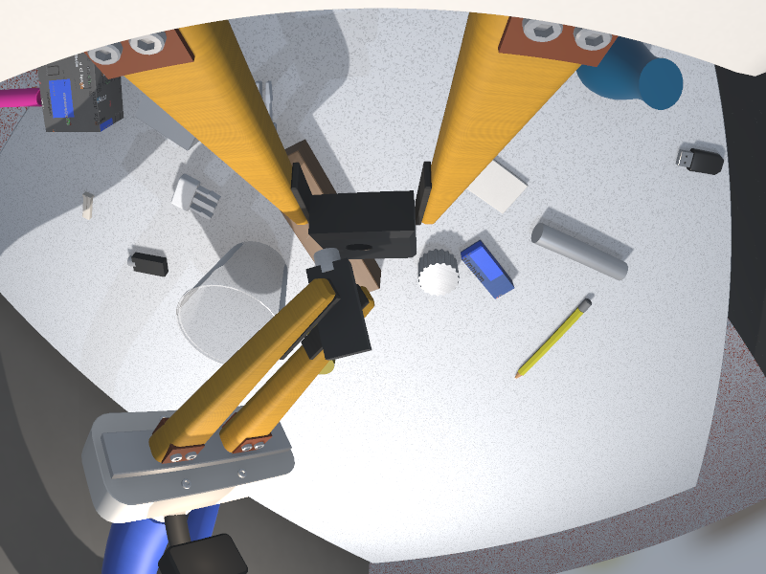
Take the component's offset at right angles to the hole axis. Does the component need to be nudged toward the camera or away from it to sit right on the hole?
Toward it

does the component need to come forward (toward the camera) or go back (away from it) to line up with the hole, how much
forward, 3 mm

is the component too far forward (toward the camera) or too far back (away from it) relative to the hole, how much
too far back, 3 mm

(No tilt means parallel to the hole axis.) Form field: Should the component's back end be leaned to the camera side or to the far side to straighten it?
The back end should be leaned 6° to the far side.

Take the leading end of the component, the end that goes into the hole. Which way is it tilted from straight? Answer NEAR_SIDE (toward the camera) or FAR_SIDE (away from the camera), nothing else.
FAR_SIDE

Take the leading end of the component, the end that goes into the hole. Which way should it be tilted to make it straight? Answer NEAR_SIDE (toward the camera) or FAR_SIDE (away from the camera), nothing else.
NEAR_SIDE

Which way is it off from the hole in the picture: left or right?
Left

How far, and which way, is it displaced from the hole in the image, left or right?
12 mm left

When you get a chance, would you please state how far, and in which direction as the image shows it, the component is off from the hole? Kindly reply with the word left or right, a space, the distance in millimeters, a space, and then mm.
left 12 mm

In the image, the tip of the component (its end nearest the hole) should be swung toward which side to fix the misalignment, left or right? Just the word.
right
